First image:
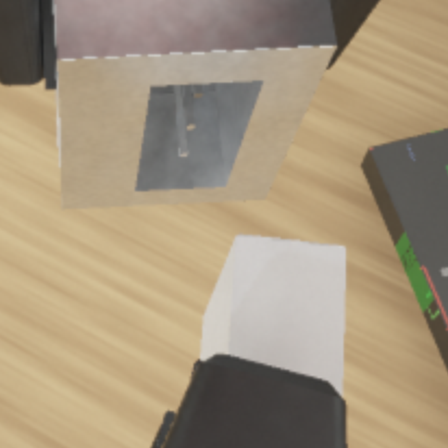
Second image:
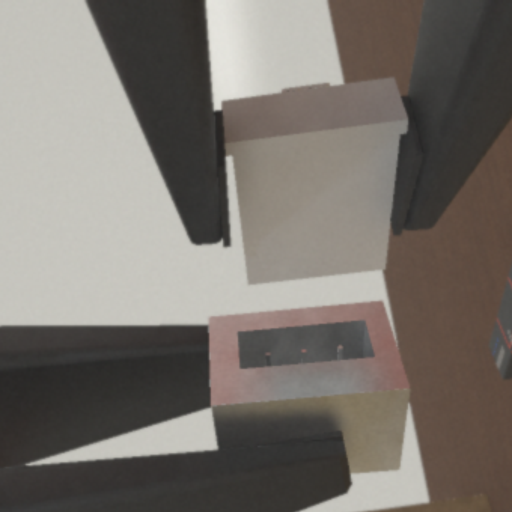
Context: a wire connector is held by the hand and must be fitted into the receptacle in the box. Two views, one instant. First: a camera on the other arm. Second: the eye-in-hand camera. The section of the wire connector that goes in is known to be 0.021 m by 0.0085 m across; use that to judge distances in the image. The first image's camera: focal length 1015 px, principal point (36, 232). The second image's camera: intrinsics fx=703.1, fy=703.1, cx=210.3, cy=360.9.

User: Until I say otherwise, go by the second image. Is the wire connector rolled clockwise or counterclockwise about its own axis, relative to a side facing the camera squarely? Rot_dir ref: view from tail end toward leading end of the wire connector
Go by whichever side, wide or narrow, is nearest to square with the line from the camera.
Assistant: counterclockwise
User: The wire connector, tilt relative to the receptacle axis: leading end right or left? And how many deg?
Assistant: 0°
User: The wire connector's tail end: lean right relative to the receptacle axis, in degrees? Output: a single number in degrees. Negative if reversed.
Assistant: 0
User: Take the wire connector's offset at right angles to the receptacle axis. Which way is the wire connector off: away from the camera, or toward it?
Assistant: away
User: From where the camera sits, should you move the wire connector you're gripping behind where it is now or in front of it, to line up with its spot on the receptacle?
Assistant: In front
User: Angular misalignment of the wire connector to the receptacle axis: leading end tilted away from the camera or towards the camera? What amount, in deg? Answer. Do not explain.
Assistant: 10° away
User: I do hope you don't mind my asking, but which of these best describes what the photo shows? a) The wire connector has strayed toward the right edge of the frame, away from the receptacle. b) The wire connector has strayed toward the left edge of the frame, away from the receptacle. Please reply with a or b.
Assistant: a
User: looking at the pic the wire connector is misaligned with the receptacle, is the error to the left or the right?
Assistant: to the right
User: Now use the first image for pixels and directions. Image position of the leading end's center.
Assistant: (267, 282)
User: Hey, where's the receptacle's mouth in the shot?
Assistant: (192, 142)
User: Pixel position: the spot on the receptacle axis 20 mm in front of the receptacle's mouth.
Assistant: (214, 359)
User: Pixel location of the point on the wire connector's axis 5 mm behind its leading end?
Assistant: (263, 337)
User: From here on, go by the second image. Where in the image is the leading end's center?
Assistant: (312, 258)
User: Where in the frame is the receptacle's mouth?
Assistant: (303, 343)
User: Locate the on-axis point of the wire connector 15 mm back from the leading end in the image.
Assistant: (311, 184)
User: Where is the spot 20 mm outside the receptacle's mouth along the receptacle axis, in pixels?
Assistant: (301, 243)
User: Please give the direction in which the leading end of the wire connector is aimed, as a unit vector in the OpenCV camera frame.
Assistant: [0.12, 0.58, 0.80]
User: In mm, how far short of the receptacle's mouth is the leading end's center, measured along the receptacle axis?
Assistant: 12.9 mm
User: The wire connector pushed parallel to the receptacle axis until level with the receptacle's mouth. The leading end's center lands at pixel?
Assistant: (313, 320)
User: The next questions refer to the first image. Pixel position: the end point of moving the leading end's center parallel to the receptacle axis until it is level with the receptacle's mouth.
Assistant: (250, 149)
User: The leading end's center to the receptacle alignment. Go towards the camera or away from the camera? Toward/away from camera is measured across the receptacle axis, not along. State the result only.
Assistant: towards
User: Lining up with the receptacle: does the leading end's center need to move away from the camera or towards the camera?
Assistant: towards
